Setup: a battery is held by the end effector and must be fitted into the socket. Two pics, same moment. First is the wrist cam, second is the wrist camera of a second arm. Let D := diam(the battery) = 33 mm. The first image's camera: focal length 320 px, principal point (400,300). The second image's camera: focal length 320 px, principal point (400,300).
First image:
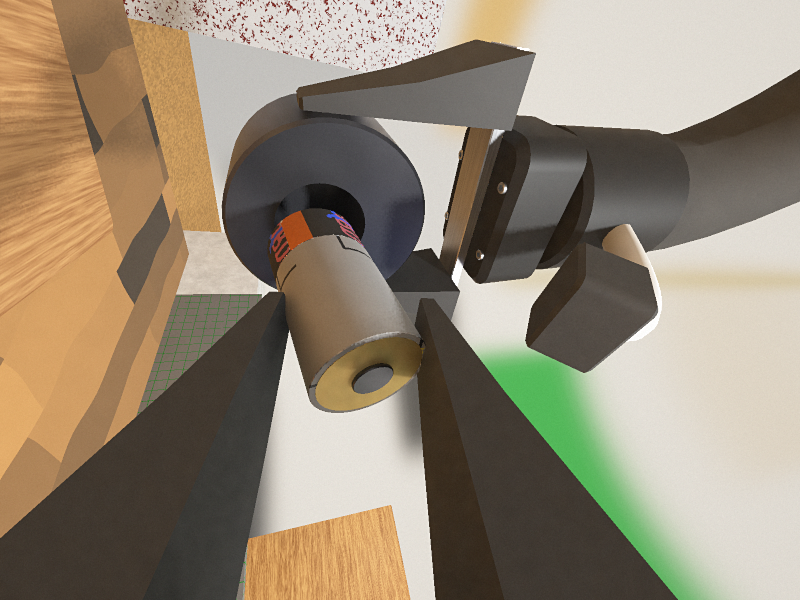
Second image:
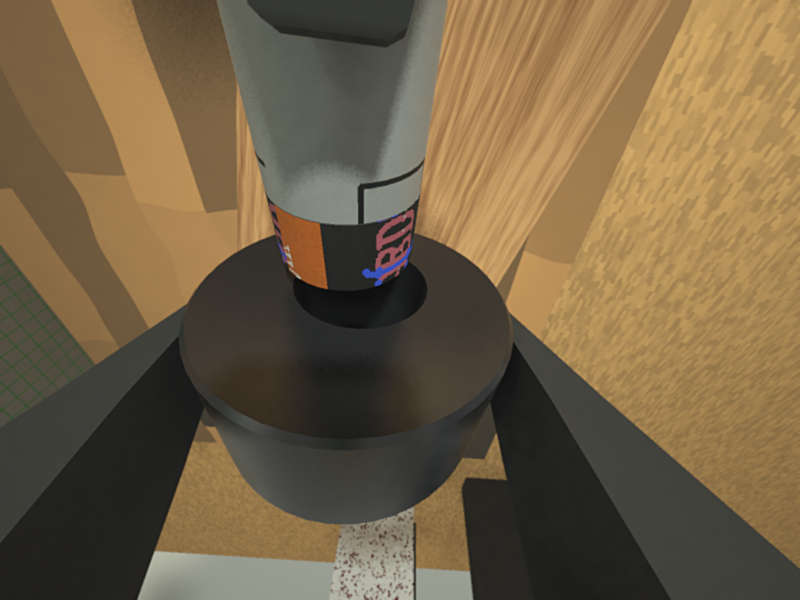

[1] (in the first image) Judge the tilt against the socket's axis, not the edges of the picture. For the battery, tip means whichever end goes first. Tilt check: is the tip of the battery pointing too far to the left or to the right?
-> left

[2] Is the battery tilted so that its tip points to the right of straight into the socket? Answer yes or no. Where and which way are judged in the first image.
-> no

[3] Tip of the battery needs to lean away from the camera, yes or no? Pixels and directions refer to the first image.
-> Yes

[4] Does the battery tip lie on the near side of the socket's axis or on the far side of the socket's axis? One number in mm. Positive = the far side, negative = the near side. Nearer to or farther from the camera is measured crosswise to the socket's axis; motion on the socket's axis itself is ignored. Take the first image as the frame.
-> 3

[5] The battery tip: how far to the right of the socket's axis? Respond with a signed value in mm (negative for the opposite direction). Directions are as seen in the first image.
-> -5

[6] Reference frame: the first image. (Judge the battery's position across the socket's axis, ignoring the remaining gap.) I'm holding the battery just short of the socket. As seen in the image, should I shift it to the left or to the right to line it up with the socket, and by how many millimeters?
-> To the right, 5 mm

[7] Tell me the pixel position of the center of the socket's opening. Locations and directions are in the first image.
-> (321,226)

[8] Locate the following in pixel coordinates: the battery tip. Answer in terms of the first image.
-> (313,247)

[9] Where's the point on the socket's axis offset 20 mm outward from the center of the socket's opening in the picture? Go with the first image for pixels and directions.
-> (328,255)

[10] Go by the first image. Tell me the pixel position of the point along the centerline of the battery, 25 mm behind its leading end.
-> (332,289)

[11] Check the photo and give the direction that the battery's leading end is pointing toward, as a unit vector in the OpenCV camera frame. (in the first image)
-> [-0.42, -0.66, 0.62]

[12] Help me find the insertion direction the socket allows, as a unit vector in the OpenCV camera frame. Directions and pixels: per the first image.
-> [-0.28, -0.67, 0.69]

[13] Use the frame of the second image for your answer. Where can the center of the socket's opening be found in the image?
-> (362,282)

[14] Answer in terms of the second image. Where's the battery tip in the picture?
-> (347,245)

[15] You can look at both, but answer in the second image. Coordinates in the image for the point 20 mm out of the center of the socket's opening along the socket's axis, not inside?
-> (363,211)

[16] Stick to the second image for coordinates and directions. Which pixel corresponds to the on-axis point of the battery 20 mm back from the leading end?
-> (344,170)

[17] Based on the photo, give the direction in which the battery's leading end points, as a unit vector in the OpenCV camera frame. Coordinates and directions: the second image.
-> [-0.08, 0.66, 0.75]

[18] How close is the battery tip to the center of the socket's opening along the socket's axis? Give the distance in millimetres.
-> 9 mm

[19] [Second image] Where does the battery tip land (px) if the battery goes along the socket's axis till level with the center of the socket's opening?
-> (348,272)

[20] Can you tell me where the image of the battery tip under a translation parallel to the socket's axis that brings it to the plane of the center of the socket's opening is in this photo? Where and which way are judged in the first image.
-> (311,235)
